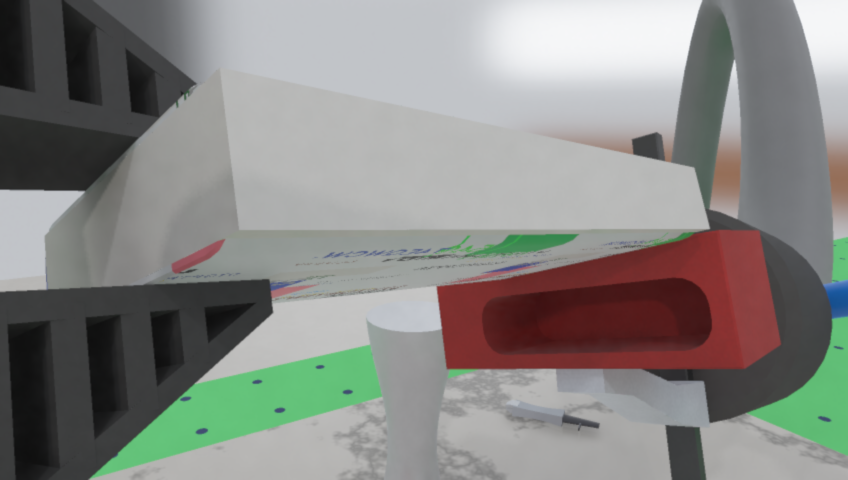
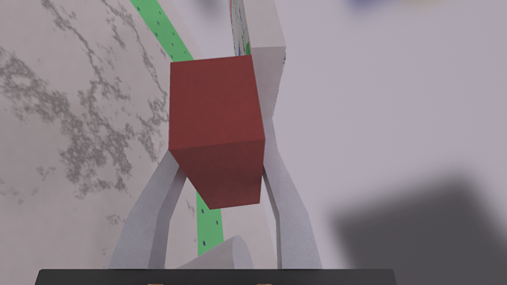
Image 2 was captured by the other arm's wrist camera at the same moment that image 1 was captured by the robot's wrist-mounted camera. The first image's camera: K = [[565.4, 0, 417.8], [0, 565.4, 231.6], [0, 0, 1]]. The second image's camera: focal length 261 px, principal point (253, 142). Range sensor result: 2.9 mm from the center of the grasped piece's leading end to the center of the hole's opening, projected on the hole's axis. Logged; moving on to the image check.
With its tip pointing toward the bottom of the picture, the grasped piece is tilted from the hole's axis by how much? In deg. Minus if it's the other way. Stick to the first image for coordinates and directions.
0
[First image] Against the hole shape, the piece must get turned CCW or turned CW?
CW
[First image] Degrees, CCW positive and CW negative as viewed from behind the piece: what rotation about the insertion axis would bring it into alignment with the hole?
-4°
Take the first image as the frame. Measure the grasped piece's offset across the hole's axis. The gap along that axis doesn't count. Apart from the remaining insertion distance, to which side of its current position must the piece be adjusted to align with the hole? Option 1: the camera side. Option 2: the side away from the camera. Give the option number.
2
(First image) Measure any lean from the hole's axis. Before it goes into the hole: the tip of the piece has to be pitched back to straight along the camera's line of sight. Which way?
Away from the lens
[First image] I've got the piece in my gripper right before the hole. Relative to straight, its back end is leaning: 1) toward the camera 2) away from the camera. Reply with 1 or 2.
2
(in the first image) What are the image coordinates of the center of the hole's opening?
(580, 320)
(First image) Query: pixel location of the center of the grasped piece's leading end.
(575, 231)
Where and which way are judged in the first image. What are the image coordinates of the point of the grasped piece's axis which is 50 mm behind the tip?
(441, 232)
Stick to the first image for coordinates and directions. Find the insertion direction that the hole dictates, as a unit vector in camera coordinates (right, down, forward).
[0.69, 0.00, 0.73]
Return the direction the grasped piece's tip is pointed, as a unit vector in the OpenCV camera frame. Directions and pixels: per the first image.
[0.70, 0.00, 0.71]
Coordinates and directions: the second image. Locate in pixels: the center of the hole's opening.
(216, 112)
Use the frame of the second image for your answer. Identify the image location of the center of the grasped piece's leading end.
(261, 97)
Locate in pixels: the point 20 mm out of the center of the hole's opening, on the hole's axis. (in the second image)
(214, 80)
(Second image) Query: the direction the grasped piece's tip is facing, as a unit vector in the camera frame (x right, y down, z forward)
[0.13, 0.87, -0.47]
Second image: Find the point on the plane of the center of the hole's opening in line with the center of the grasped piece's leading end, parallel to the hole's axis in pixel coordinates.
(262, 102)
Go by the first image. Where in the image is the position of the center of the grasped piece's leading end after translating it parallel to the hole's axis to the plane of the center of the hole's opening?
(580, 231)
